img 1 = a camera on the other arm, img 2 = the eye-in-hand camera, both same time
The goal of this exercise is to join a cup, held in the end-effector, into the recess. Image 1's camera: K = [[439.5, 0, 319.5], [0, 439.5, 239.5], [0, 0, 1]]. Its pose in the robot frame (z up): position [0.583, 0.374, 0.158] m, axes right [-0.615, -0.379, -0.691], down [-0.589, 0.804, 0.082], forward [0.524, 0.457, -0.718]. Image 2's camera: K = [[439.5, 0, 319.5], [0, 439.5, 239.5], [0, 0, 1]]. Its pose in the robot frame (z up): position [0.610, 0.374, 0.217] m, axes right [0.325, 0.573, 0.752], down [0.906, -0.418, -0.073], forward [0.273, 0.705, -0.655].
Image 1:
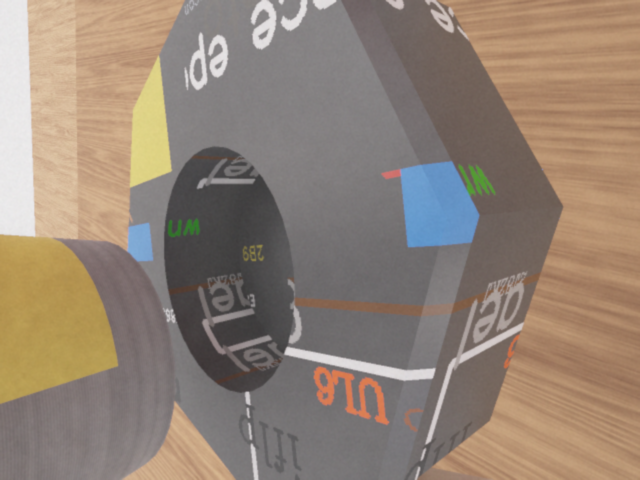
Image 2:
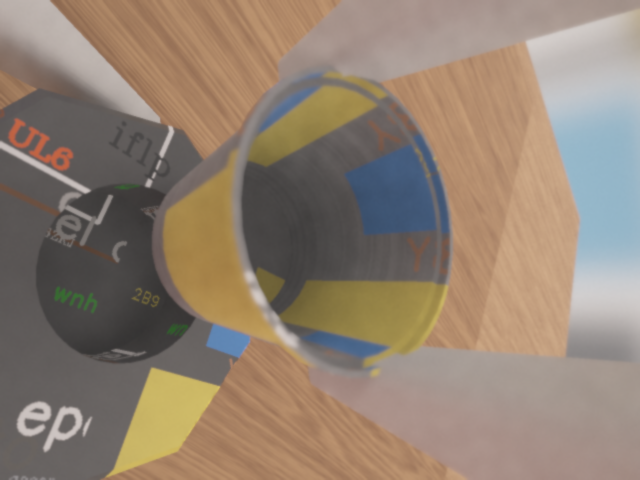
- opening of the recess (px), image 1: [216, 270]
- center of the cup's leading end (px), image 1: [106, 353]
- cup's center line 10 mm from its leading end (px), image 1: [40, 370]
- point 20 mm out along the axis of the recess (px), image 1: [88, 289]
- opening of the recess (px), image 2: [135, 272]
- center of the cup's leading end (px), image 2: [230, 244]
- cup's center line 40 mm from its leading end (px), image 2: [347, 222]
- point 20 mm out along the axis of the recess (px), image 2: [186, 271]
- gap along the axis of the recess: 15 mm
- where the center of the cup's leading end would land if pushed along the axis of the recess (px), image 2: [191, 247]
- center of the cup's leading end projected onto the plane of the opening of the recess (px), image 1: [191, 331]
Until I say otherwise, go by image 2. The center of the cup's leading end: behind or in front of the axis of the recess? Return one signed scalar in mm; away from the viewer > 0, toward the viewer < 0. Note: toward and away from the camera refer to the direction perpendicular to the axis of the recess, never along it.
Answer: +16
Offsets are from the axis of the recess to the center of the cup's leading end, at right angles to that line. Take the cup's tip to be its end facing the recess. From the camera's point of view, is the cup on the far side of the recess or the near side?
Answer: The far side
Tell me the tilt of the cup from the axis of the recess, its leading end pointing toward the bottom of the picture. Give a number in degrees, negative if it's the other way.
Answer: +3
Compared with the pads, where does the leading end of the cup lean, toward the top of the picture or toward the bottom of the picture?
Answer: down
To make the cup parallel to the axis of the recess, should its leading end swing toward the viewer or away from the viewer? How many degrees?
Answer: toward, 10°
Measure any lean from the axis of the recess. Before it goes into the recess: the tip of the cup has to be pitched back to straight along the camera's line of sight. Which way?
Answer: Toward the lens
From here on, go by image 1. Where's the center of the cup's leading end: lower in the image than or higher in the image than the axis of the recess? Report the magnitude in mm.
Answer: lower, 10 mm
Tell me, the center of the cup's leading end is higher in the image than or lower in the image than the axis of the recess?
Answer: lower
